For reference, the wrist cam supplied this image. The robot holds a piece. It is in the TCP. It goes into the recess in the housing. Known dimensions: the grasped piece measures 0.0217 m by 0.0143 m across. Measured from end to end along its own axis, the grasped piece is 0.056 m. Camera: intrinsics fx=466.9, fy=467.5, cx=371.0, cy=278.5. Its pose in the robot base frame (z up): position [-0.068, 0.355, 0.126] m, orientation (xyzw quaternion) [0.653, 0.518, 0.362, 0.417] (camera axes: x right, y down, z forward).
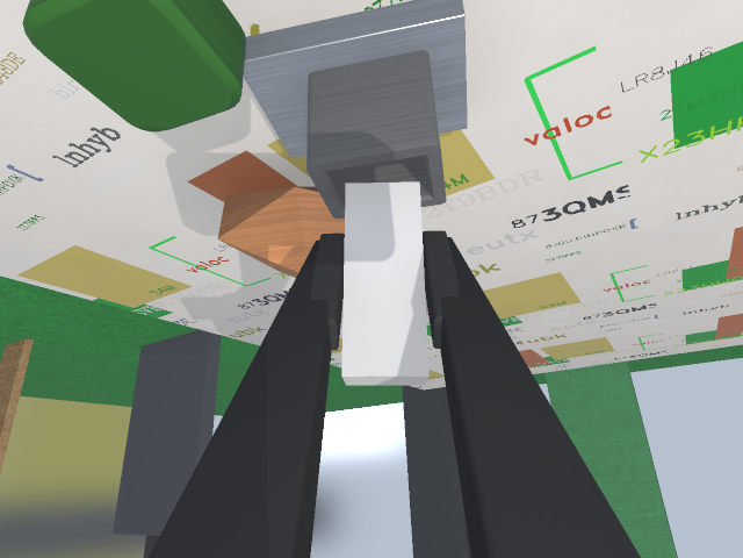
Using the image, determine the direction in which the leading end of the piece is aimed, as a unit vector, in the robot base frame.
[-0.01, 0.04, -1.00]

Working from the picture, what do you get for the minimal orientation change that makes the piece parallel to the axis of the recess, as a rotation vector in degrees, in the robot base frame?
[-2, -1, 0]

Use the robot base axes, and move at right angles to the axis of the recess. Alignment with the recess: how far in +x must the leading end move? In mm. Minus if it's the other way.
-2

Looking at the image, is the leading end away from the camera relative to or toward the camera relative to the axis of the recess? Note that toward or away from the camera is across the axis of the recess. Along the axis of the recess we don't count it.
Away

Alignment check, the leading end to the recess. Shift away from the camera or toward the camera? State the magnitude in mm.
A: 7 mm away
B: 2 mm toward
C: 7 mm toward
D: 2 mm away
B

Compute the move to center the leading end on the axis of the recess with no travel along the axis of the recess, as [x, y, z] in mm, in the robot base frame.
[-2.4, -0.1, 0.0]

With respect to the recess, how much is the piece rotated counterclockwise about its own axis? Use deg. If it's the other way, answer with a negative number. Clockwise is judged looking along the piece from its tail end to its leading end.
-10

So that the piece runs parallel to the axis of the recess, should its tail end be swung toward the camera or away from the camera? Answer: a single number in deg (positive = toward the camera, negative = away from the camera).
+1

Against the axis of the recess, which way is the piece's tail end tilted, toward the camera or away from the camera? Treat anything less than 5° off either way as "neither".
neither

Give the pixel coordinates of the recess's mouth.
(380, 186)

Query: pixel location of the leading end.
(382, 195)

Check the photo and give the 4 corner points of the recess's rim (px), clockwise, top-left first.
(325, 173), (424, 157), (430, 197), (344, 210)

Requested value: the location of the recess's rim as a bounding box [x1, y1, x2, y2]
[325, 157, 430, 210]

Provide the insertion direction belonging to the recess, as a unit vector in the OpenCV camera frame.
[-0.04, -0.92, 0.39]

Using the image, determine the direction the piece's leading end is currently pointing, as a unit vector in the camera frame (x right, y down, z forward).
[0.00, -0.93, 0.37]

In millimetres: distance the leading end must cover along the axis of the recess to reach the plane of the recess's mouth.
2 mm

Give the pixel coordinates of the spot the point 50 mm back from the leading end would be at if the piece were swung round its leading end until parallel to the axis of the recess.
(392, 356)

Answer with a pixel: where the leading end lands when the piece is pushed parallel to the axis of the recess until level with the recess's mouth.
(382, 190)
